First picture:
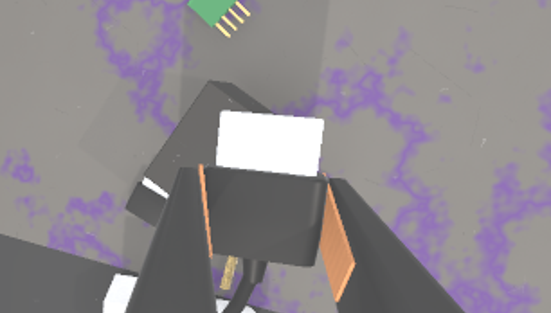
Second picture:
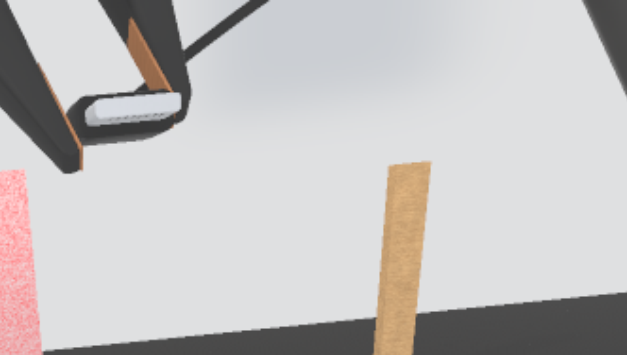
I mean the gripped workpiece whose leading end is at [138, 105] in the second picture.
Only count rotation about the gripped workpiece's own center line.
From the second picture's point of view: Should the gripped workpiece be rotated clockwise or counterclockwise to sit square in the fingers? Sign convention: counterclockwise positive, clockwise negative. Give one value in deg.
18.3
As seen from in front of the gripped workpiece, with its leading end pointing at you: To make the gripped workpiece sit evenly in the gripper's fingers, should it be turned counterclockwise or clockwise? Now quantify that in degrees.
18.3 degrees counterclockwise
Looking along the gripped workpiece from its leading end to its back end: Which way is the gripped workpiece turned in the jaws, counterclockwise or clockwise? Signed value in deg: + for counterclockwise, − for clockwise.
-18.3
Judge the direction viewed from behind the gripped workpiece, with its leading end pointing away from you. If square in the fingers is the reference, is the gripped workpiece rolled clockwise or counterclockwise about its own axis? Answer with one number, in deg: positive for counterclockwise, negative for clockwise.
18.3
